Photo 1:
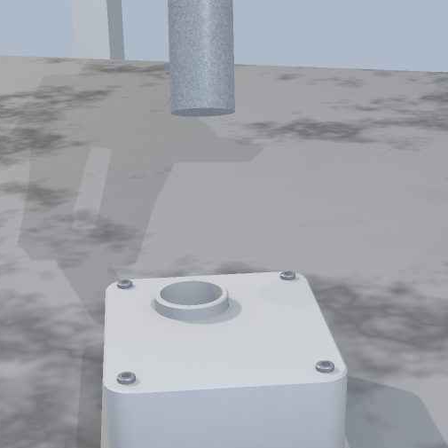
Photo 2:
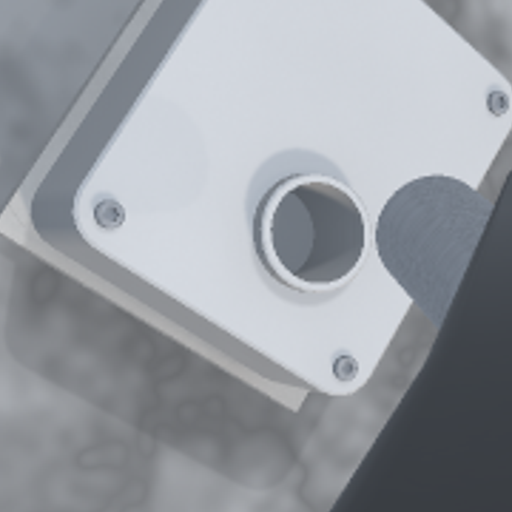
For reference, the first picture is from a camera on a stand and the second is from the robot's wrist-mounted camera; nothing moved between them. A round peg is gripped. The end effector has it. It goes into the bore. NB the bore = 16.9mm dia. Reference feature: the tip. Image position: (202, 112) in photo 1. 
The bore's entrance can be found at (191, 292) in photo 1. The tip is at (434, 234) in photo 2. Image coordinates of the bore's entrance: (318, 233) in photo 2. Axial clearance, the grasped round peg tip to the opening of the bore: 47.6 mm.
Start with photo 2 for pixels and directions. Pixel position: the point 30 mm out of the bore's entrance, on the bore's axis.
(406, 234)
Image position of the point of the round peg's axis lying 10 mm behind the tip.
(456, 255)
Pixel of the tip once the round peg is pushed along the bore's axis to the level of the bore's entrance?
(288, 232)
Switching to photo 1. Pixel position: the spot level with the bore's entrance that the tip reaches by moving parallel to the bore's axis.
(207, 287)
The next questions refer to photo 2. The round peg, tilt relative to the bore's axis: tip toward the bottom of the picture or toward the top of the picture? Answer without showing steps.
up
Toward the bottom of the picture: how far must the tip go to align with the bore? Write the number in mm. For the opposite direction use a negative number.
0.0
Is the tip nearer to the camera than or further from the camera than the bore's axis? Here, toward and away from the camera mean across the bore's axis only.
nearer
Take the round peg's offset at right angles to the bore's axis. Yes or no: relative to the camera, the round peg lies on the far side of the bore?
No
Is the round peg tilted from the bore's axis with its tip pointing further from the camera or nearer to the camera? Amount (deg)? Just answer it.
13° further
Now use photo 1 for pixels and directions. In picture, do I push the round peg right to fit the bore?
No
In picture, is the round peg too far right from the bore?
Yes
